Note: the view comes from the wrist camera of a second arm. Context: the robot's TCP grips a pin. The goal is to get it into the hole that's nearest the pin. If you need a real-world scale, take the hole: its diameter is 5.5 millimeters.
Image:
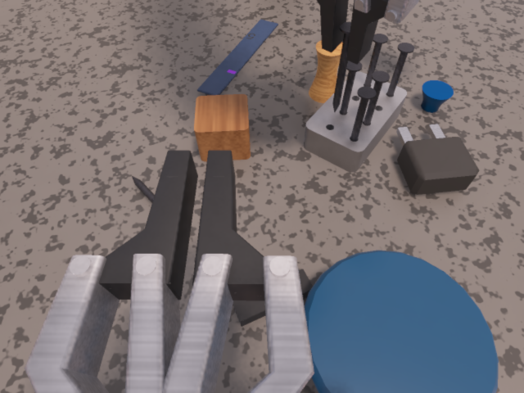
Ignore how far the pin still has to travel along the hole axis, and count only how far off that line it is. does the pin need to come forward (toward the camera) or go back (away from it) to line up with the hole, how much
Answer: forward, 2.1 mm

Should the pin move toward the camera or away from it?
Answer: toward

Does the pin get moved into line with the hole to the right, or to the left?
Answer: left

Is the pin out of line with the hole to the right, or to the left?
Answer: right

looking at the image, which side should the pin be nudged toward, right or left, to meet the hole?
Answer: left
